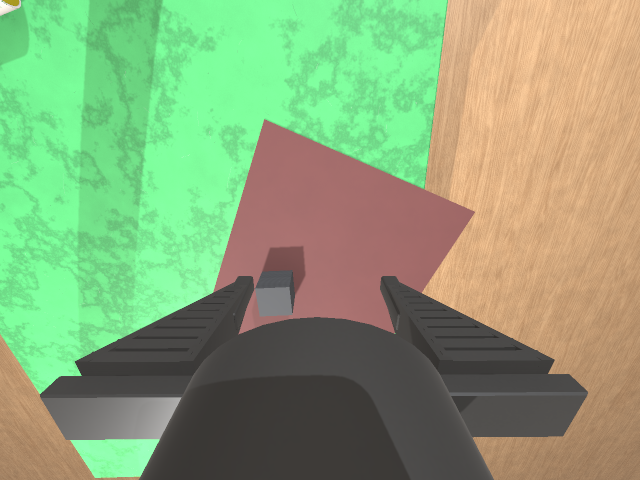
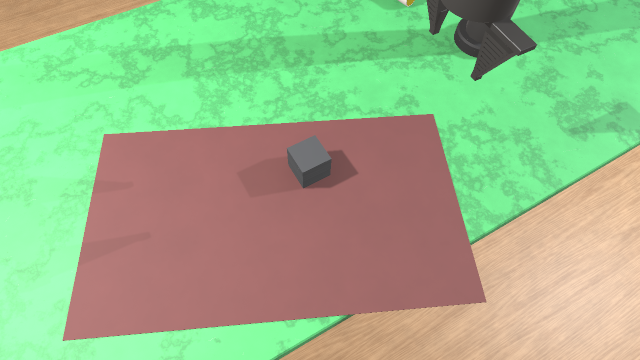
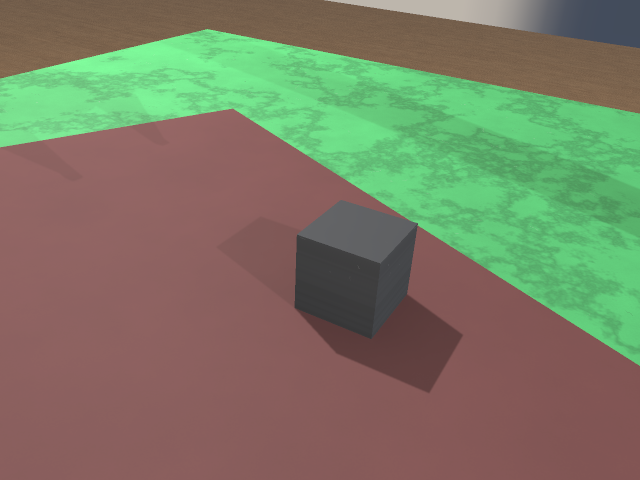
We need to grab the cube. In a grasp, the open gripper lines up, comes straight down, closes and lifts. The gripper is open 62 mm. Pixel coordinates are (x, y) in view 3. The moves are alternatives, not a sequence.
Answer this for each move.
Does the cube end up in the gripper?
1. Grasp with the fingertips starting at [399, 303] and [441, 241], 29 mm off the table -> No
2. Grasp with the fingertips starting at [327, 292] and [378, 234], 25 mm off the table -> Yes
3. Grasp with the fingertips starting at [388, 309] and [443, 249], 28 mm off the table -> No
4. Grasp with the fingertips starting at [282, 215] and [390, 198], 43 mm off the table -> No
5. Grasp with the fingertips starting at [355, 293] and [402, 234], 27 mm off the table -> Yes
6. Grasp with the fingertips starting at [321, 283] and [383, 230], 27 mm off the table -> Yes
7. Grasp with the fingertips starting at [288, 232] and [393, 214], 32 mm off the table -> No
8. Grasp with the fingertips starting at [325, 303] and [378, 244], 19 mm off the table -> Yes
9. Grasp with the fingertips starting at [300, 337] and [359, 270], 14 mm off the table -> No
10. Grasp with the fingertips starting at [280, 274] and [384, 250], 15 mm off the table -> No
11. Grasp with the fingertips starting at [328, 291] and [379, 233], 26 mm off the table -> Yes
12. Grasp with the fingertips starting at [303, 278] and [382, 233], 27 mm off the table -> Yes
